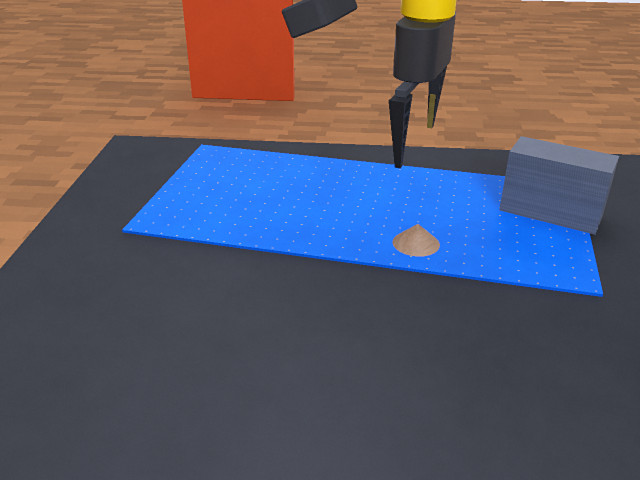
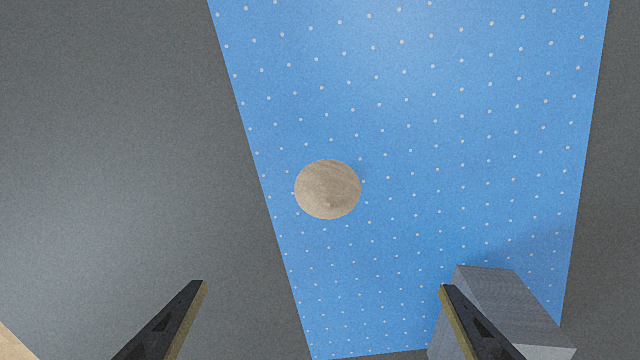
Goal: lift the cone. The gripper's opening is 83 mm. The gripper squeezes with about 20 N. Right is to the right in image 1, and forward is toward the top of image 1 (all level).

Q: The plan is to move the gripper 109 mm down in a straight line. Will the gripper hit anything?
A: Yes.
